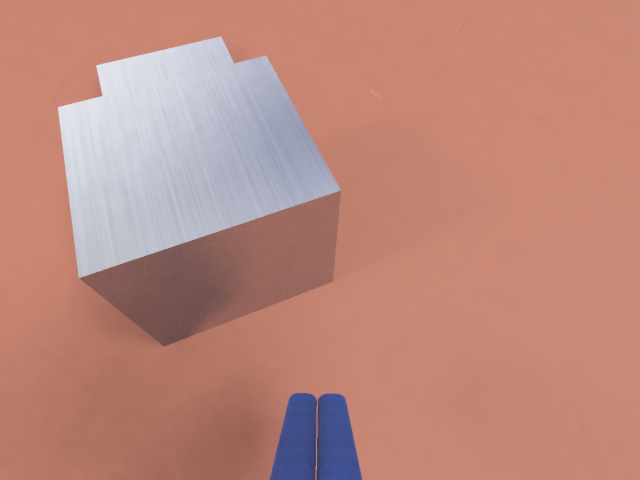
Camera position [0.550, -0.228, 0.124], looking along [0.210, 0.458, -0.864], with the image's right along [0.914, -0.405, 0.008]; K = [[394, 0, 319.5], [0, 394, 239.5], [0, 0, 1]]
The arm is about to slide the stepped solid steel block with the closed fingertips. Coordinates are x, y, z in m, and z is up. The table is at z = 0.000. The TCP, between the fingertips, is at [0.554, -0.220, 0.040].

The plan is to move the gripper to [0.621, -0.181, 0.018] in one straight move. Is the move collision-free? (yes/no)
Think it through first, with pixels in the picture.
Path of the gripper's tip: [317, 422] to [459, 215]
Height above the table: 0.040 m to 0.018 m
Nothing is in the way.
Answer: yes

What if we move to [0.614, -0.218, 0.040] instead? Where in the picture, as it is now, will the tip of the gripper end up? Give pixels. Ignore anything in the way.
[552, 295]

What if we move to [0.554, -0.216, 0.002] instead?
[310, 419]
